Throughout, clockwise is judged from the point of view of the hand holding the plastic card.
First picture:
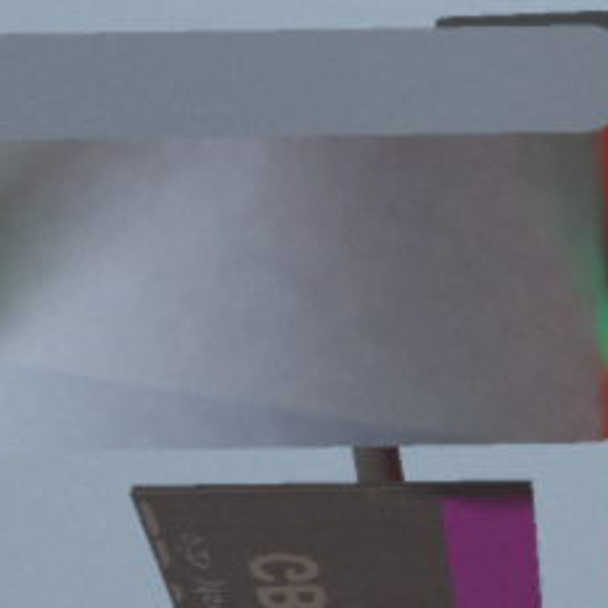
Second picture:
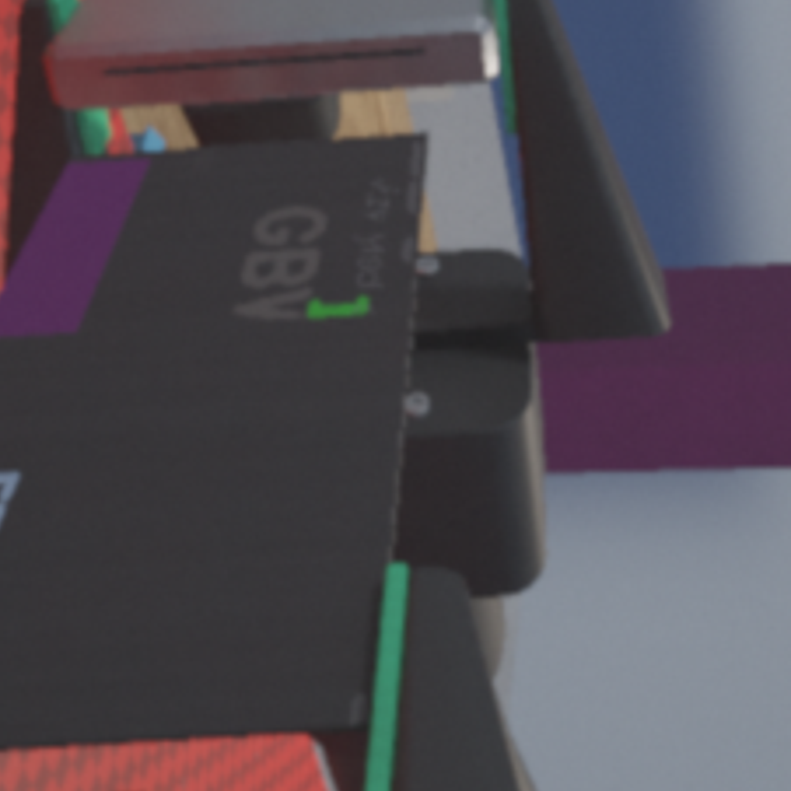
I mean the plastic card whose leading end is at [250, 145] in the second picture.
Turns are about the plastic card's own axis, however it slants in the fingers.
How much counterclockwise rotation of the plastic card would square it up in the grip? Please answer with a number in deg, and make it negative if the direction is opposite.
-5
